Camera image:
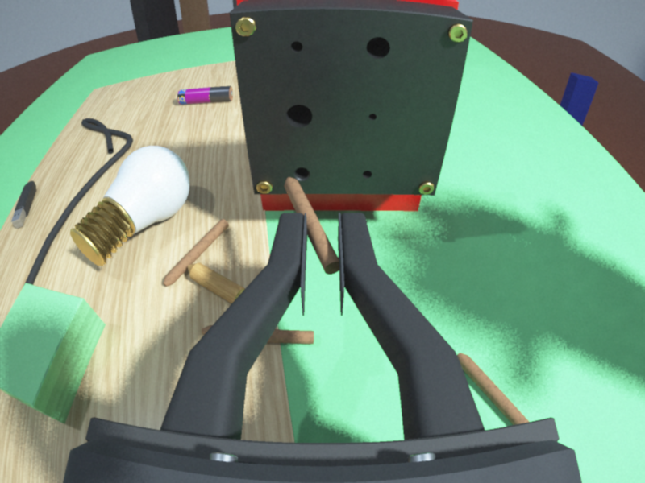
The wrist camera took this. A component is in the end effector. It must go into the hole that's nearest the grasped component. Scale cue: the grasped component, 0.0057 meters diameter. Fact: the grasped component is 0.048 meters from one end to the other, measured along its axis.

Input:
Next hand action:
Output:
Swing the component's rear end 20 degrees to the left and 4 degrees further from the camera, pivoting on its tip. Shift the component 5.0 mm to the right and 5.6 mm further from the camera. Then slide it straight in.

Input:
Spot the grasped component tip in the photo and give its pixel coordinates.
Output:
[288, 179]

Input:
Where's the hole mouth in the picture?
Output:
[301, 174]

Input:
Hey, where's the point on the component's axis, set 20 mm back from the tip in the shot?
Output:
[304, 211]

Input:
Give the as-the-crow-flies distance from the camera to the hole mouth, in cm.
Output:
15.6 cm

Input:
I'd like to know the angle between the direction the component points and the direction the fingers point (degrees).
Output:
20

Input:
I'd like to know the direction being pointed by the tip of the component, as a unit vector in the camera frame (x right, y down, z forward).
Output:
[-0.34, -0.67, 0.65]

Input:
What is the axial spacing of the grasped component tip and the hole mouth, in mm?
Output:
11.9

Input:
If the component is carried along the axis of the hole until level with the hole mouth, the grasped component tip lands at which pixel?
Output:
[291, 162]
